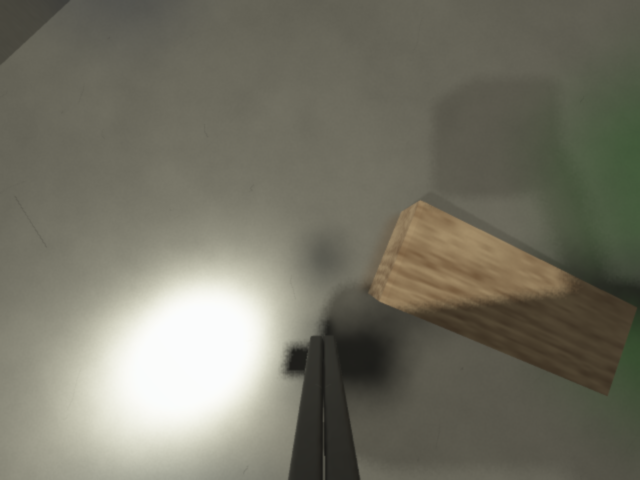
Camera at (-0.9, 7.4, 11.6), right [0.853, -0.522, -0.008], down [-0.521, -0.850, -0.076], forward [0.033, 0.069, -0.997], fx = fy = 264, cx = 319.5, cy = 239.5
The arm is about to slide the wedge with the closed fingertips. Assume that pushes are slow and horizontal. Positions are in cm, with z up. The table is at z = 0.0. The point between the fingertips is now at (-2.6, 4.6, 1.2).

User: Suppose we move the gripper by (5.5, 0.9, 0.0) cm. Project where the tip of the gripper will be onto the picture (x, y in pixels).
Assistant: (430, 250)

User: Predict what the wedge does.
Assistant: It slides, and turns clockwise by about 25° (seen from above).
